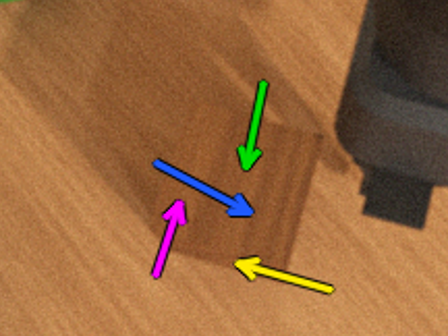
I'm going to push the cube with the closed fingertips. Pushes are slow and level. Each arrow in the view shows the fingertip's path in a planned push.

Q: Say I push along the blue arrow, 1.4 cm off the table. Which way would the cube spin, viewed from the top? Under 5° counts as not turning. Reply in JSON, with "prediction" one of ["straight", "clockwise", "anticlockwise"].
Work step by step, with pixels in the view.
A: The push goes from [156, 163] to [249, 212].
In the view, it goes mostly right.
The center of mass is at [240, 198]. Projected to the push's height, it's at [242, 206].
The push's line passes through the center of mass.
Pushing right, through the center of mass, slides it with almost no turn.
Answer: {"prediction": "straight"}
